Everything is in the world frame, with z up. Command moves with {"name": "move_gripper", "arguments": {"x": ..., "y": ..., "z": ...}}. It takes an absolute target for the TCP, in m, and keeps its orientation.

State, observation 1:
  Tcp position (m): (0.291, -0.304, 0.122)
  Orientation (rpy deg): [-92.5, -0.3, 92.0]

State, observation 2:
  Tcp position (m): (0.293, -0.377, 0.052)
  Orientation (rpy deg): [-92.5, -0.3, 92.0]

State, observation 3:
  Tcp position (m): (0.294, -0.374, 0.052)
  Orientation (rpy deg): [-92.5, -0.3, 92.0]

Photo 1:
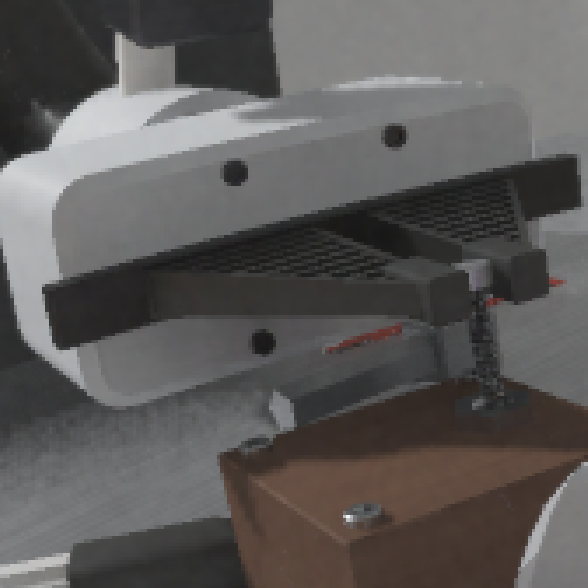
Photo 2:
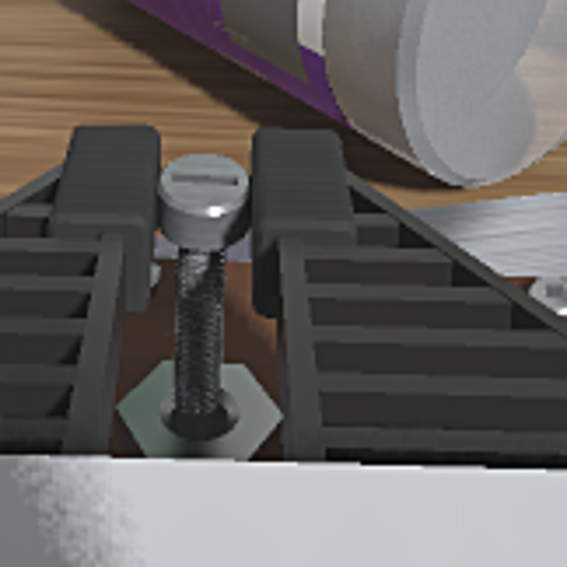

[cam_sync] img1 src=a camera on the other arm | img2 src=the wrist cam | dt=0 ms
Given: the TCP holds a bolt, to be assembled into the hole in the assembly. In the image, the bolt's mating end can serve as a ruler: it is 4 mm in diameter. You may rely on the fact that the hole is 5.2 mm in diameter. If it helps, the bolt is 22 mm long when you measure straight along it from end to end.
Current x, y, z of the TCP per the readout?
(0.294, -0.374, 0.052)
